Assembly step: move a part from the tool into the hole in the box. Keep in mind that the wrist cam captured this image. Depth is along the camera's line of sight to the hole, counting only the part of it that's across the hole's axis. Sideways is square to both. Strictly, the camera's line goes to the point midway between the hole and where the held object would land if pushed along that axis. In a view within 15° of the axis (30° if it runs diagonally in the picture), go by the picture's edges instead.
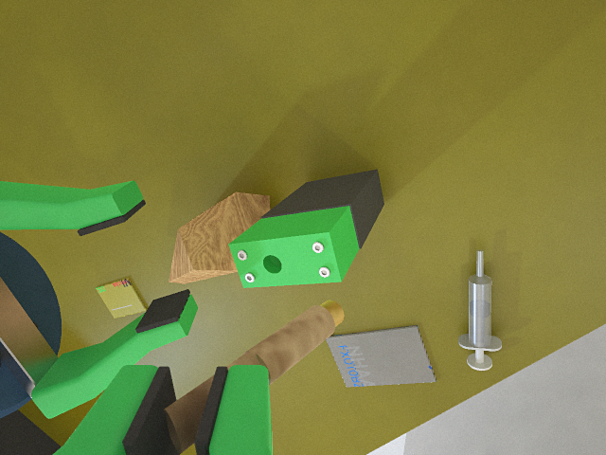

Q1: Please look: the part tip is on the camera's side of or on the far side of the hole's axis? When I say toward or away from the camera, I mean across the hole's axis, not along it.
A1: Camera's side
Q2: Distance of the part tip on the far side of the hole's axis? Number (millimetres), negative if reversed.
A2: -20.4
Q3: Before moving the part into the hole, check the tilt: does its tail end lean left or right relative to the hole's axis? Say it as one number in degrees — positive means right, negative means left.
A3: -17.6
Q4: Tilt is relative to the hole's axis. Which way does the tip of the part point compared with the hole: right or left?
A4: Right
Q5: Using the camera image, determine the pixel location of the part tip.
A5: [334, 311]
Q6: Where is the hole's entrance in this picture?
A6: [272, 264]
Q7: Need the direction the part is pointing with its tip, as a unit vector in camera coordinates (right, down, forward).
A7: [0.64, -0.31, 0.71]
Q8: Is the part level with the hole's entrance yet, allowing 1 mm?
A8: No
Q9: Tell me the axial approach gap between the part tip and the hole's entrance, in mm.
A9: 27.6
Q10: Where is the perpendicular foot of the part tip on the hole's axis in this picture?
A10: [238, 300]
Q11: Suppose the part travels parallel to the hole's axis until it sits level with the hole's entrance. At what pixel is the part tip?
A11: [354, 270]
